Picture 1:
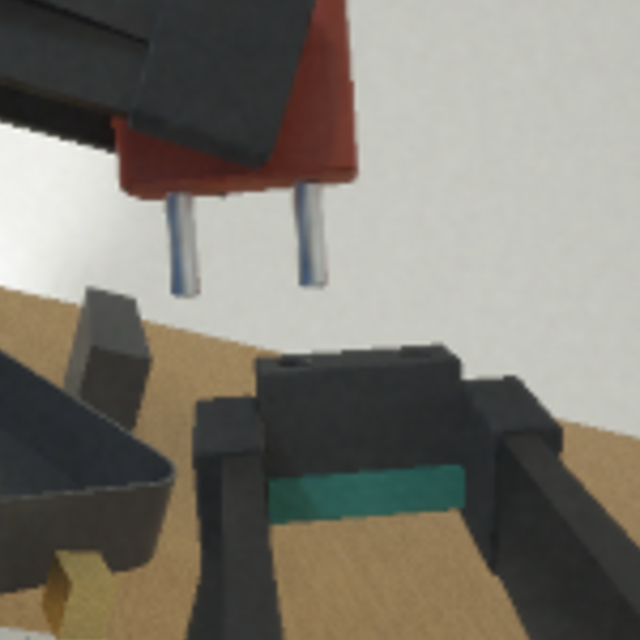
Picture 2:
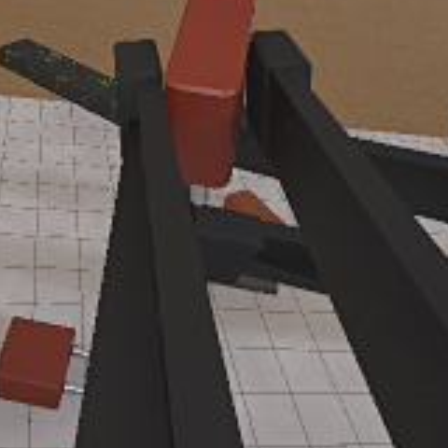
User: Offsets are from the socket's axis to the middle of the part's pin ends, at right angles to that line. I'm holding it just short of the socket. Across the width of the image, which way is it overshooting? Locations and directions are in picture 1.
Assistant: To the left.

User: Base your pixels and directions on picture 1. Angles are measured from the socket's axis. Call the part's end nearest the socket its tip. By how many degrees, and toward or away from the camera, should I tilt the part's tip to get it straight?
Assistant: 9 degrees, away from the camera.

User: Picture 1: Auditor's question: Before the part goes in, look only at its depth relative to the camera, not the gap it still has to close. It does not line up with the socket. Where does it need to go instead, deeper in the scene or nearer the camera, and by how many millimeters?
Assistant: Deeper in the scene, 4 mm
